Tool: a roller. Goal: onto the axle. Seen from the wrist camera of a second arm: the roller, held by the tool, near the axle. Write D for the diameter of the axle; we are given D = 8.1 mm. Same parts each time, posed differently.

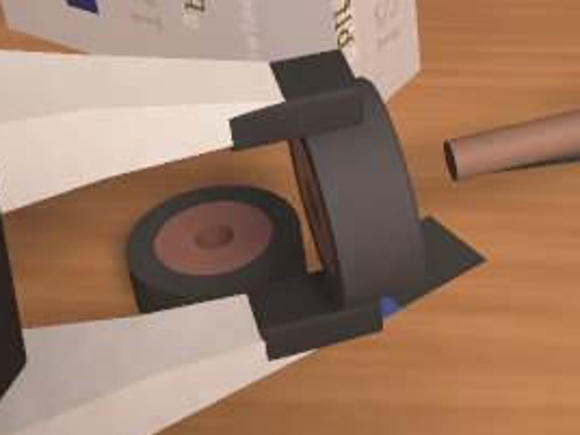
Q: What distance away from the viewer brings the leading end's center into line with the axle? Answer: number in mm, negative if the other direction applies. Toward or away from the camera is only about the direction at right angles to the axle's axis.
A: +1.3

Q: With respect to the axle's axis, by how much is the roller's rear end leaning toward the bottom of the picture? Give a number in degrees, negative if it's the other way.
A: +2

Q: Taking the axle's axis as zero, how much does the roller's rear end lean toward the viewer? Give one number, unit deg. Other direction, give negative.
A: -1

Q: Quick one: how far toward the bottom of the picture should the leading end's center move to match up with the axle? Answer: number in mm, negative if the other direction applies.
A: -1.1

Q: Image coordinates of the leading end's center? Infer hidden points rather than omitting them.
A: (392, 180)

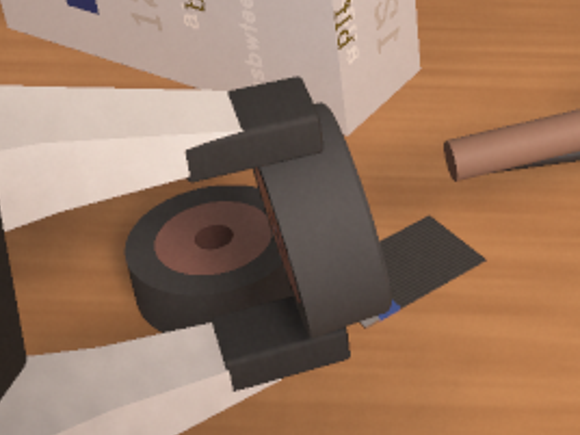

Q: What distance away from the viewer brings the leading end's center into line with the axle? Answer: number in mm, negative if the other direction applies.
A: +1.7

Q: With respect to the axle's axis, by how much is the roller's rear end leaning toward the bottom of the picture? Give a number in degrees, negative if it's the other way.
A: +4

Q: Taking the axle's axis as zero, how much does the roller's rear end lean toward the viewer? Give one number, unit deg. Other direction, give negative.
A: -3

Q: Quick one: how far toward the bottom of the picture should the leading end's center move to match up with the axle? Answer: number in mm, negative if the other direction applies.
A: -4.1

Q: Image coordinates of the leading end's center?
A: (357, 206)

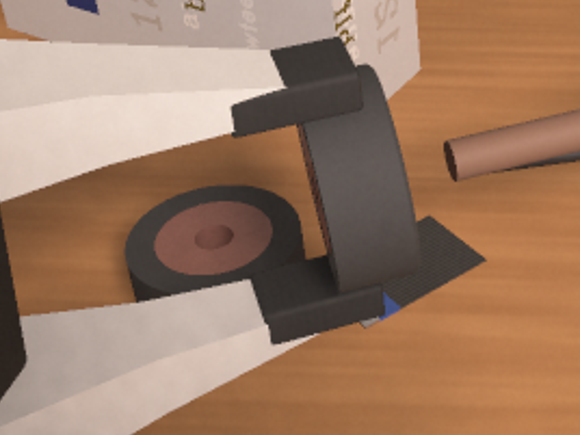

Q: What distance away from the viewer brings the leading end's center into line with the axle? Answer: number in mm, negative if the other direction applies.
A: -1.6

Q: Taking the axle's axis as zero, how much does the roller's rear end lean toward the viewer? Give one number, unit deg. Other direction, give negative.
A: -5

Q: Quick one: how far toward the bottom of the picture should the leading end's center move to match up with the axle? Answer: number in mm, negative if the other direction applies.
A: +1.3

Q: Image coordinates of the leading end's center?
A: (394, 167)

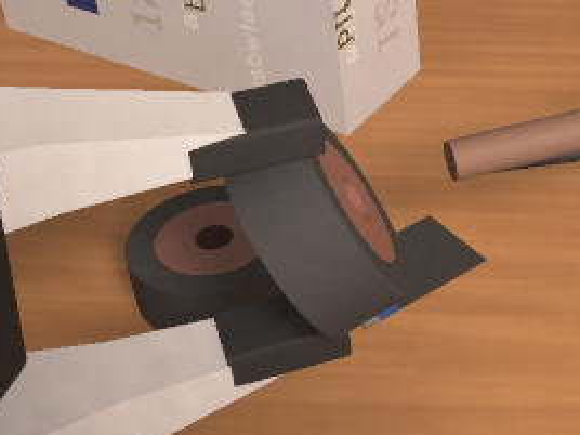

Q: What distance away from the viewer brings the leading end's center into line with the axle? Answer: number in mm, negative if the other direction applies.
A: +2.3

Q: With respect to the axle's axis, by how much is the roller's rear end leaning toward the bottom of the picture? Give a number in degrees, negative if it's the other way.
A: +17

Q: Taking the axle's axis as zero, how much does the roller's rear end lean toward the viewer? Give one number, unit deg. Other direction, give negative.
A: -20

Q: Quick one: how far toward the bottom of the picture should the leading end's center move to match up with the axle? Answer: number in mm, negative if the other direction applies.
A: -2.9

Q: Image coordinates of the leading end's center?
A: (356, 199)

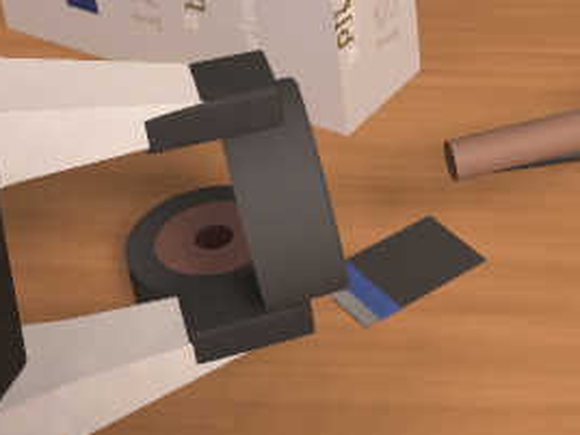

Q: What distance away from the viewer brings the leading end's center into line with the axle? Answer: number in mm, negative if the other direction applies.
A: -1.0

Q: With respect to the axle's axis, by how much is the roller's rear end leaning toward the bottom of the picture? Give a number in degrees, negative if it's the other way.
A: +1

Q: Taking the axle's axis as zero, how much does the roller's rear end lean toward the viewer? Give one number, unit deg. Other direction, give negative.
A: -5

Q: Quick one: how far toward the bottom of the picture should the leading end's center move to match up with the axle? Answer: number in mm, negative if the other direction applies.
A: +1.8

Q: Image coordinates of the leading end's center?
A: (321, 182)

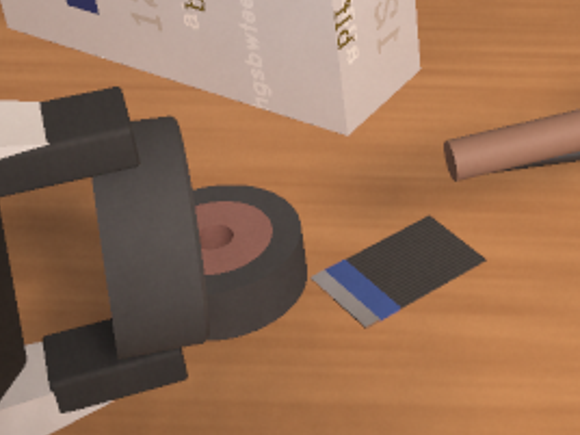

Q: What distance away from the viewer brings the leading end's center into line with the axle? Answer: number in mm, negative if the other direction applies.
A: +1.7

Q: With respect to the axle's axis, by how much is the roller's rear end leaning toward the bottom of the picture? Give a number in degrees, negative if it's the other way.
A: -5

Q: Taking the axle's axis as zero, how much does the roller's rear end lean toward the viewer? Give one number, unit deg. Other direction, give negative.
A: +1

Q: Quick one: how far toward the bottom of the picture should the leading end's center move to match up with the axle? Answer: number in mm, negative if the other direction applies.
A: -0.9

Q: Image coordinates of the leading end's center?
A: (191, 228)

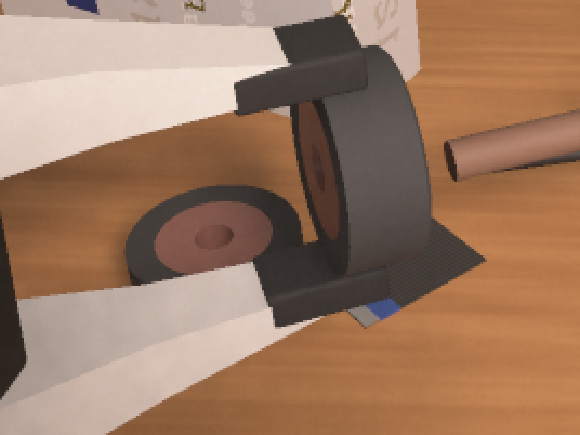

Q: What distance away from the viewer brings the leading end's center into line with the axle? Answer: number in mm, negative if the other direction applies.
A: +1.1

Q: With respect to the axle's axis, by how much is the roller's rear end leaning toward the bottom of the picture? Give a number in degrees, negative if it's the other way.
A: -2

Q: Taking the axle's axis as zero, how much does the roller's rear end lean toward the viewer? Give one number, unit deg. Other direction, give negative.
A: +3

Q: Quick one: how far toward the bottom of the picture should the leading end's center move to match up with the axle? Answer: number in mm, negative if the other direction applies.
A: +4.1

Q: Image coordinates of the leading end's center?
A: (397, 151)

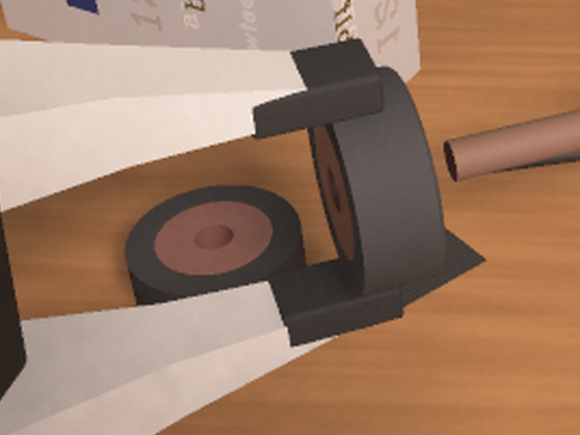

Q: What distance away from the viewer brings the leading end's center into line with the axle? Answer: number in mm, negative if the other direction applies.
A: 0.0

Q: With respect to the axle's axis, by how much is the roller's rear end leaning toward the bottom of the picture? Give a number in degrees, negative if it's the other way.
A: 0

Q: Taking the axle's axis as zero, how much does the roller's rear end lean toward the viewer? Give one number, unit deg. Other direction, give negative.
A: 0

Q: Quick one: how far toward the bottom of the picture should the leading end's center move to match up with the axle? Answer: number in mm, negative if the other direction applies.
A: 0.0

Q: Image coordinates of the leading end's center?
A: (412, 170)
